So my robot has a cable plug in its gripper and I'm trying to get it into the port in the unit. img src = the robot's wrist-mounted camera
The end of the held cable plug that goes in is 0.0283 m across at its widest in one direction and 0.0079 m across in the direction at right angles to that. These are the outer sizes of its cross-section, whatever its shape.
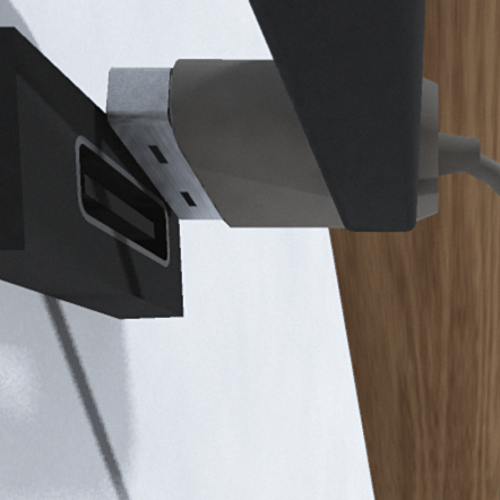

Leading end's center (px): (149, 152)
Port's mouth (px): (129, 209)
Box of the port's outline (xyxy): [77, 139, 167, 263]
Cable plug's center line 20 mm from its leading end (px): (290, 153)
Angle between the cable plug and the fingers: 90.0°
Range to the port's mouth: 11.6 cm
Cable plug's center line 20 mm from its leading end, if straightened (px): (290, 148)
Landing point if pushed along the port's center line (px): (138, 152)
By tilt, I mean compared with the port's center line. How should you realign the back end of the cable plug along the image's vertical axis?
Tilt it up
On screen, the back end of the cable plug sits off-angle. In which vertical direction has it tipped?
Down
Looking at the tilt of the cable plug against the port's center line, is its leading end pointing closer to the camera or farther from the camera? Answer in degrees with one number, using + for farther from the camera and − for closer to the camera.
+0.8
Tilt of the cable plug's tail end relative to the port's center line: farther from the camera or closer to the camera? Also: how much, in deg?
0.8° closer
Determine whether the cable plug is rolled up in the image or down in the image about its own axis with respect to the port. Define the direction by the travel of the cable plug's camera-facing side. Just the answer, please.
Up
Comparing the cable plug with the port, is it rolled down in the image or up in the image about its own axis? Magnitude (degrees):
10.9° up
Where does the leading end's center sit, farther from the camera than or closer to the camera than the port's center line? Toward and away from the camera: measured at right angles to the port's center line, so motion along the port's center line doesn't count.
Farther
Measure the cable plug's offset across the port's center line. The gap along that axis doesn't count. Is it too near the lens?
No
